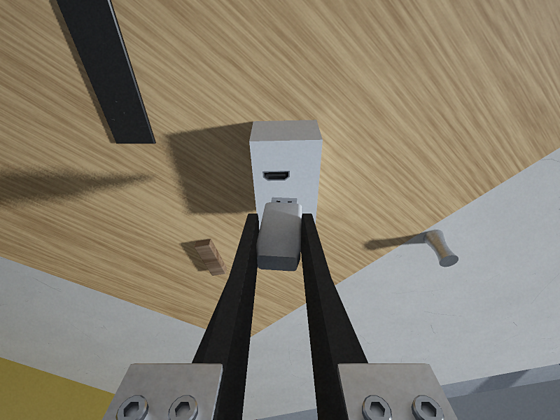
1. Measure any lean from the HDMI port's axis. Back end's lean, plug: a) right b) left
b
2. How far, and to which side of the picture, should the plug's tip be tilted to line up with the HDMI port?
5° to the left
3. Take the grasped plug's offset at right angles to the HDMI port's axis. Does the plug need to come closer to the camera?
Yes.
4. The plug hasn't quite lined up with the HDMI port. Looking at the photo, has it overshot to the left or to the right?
It has overshot to the right.
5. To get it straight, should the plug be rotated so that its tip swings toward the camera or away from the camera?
Toward the camera
